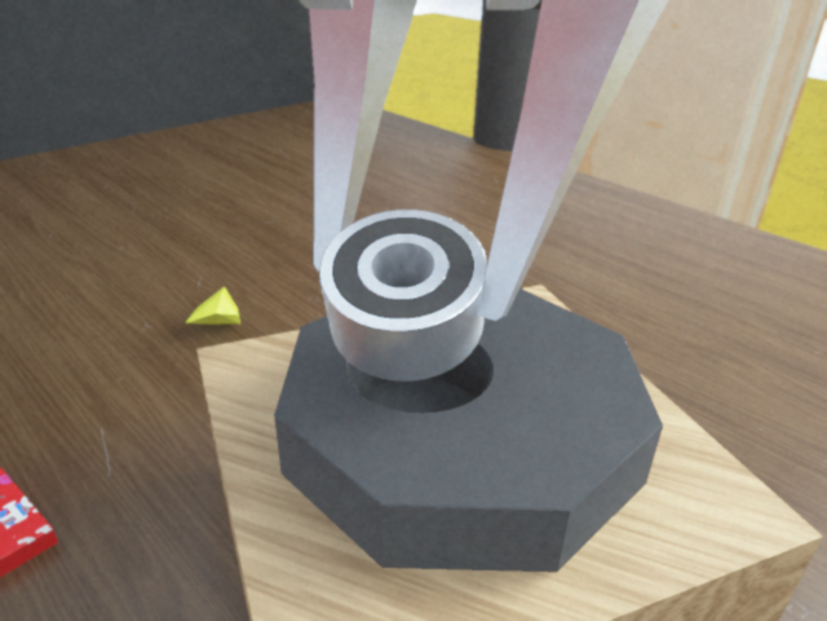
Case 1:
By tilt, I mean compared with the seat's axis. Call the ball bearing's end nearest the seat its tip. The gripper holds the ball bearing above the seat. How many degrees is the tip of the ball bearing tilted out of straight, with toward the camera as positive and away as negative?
-18°
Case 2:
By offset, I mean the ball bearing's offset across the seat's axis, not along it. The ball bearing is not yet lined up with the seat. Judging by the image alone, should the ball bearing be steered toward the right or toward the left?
Toward the right
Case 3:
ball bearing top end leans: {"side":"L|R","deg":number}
{"side":"L","deg":3}
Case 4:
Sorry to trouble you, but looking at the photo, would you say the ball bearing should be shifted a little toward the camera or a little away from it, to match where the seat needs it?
away
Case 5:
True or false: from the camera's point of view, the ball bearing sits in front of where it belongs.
True
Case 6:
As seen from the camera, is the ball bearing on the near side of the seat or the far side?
near
